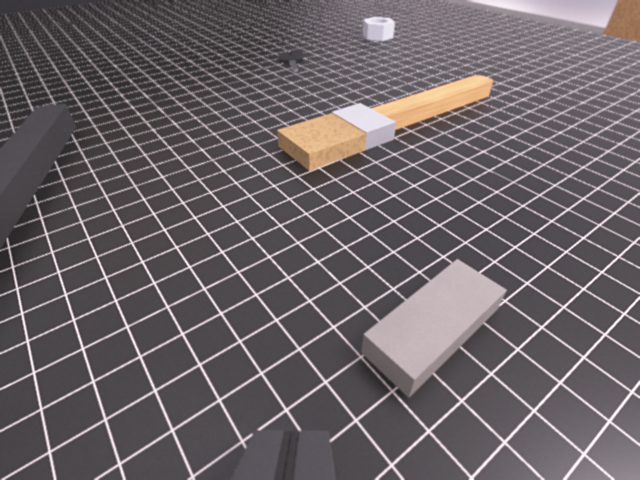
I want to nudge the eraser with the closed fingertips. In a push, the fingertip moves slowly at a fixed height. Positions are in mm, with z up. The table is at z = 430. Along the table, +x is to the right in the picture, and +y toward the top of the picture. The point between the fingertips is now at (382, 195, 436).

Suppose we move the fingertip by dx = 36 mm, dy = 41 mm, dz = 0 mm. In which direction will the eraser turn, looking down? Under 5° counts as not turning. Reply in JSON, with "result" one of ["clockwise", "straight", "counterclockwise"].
{"result": "clockwise"}
